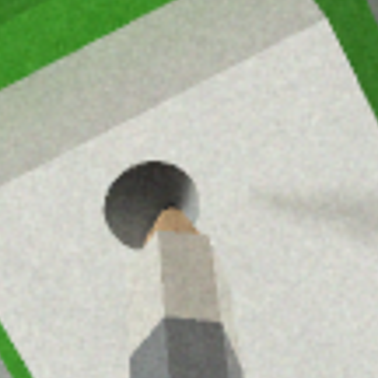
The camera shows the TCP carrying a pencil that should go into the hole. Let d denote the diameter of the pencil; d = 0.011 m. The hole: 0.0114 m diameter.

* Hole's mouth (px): (152, 206)
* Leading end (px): (170, 205)
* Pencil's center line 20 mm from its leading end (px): (177, 277)
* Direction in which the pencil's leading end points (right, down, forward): [-0.04, -0.33, 0.94]
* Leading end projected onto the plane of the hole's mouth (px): (162, 184)
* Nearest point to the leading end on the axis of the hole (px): (159, 228)
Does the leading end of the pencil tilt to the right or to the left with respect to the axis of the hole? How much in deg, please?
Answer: Right, 6 deg
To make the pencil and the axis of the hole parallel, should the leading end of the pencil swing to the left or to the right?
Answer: Left
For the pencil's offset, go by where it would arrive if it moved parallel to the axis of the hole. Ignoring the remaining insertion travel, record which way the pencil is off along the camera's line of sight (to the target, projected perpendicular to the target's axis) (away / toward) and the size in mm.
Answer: Toward, 2.2 mm
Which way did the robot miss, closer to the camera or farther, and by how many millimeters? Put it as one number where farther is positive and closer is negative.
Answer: -2.2 mm
